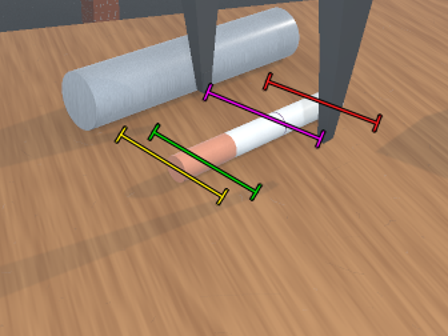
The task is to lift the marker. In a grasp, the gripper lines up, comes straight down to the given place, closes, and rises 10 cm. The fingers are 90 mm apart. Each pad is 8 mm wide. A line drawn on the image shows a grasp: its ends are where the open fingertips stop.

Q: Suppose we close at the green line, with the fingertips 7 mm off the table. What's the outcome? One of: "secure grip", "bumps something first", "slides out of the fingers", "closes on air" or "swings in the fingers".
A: secure grip
